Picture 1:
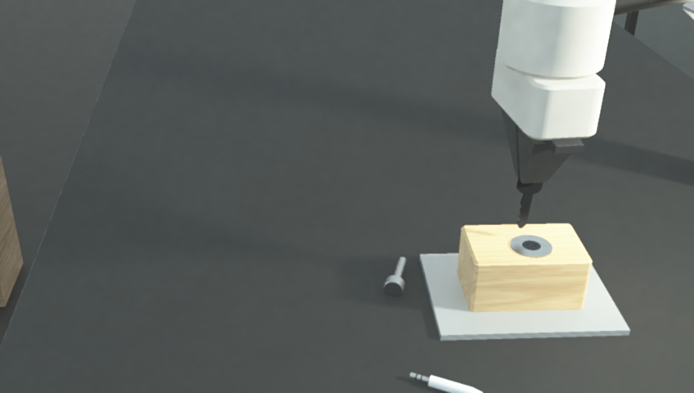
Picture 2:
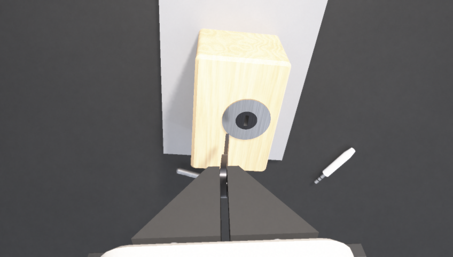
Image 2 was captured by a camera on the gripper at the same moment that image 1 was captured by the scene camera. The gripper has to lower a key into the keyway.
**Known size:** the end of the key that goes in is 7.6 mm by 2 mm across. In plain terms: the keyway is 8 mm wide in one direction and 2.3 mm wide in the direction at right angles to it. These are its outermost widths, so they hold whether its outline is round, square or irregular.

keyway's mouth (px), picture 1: (531, 245)
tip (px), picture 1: (520, 227)
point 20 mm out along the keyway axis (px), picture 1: (535, 221)
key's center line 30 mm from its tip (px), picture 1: (528, 190)
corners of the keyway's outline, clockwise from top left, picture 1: (525, 244), (536, 244), (537, 246), (526, 246)
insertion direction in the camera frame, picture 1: [-0.02, 0.88, 0.48]
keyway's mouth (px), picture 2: (246, 120)
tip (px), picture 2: (227, 136)
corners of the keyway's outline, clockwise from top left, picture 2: (245, 115), (249, 115), (247, 125), (243, 125)
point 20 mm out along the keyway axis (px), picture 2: (249, 141)
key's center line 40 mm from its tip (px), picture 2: (224, 179)
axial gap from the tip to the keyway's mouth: 8.4 mm
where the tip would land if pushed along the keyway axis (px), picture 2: (227, 128)
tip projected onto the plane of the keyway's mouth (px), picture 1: (518, 237)

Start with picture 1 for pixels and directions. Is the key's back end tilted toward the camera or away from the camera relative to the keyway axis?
away

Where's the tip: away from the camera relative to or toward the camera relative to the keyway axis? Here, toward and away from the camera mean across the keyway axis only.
away

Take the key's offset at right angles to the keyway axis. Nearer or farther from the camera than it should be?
farther

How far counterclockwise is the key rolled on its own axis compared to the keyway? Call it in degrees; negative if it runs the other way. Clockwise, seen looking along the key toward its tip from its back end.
+7

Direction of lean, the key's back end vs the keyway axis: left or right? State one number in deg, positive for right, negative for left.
+4

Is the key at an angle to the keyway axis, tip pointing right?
no

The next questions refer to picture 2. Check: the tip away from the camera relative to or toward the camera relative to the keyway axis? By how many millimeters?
away, 4.3 mm

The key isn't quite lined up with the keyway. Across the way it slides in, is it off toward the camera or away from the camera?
away

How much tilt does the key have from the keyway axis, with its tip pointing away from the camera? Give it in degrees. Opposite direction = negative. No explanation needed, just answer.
+7
